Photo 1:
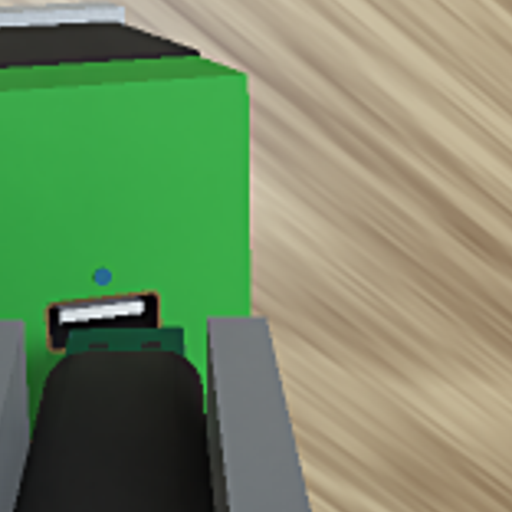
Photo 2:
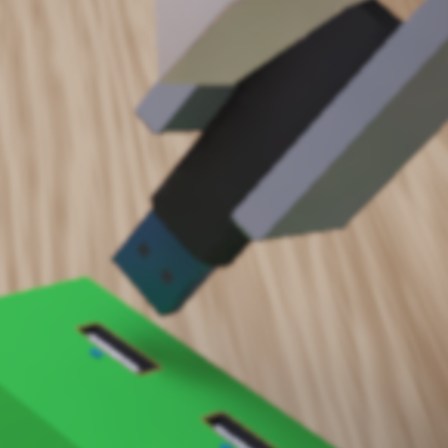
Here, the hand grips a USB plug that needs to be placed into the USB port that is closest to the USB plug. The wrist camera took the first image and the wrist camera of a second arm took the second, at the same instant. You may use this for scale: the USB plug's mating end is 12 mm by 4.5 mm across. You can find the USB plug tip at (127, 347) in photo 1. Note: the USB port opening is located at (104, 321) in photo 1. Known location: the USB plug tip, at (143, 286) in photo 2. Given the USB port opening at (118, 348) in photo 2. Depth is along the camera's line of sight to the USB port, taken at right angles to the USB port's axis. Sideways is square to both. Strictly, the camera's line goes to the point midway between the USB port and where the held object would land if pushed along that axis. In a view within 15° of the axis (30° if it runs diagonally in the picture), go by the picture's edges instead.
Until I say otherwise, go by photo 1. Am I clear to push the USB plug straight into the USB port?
Not yet. Tilt the USB plug's tail end 16.7° right, pivoting on its tip. Move the USB plug 1 mm down in the image. Then push it straight in.
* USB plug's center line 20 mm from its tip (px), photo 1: (121, 423)
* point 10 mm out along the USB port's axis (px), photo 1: (127, 350)
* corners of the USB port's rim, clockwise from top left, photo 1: (48, 306), (156, 293), (158, 335), (50, 350)
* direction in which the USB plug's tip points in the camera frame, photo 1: [-0.03, -0.26, 0.97]
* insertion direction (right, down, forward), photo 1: [-0.31, -0.25, 0.92]
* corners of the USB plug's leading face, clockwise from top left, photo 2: (108, 259), (127, 254), (178, 313), (159, 319)
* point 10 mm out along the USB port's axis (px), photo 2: (141, 293)
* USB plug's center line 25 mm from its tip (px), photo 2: (243, 166)
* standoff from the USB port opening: 12 mm
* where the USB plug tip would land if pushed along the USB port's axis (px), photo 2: (116, 350)
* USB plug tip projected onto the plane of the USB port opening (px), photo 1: (100, 313)
